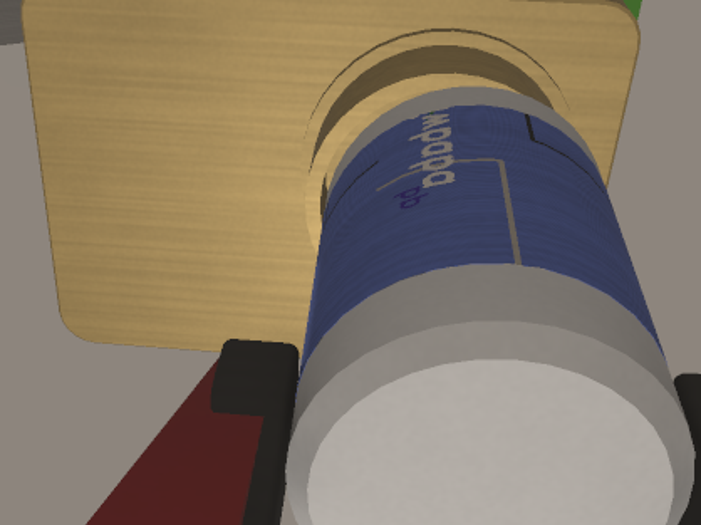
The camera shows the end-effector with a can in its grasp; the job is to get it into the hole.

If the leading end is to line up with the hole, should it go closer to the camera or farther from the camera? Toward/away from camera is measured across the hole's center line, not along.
farther

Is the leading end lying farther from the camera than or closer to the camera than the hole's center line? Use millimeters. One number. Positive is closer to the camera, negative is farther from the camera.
12.3

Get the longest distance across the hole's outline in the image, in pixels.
242

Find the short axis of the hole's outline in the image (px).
219

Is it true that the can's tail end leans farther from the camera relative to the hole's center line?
yes

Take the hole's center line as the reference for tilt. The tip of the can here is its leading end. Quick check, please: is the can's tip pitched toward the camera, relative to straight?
Yes

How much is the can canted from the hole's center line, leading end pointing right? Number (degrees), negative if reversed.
0

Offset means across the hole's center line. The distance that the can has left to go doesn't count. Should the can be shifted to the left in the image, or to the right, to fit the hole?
It should be shifted to the left.

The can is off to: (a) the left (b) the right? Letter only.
b

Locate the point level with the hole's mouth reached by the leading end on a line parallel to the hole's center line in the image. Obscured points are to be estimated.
[452, 128]

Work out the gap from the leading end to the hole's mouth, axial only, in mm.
29.0

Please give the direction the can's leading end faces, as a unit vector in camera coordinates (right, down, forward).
[0.11, -0.62, 0.78]

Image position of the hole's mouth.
[438, 208]

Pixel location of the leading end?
[460, 213]
